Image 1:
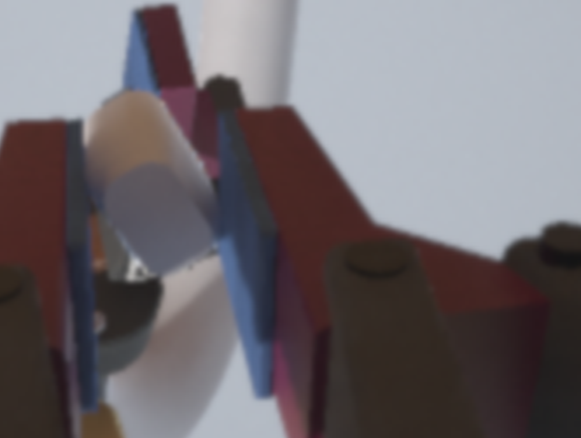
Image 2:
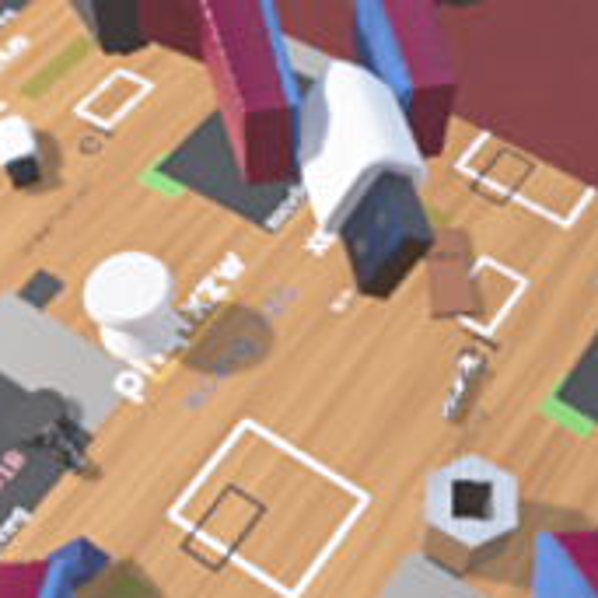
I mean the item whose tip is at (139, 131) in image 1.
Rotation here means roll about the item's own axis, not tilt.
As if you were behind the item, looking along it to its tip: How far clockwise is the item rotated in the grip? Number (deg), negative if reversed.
-30
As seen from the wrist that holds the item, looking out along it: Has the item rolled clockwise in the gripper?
No
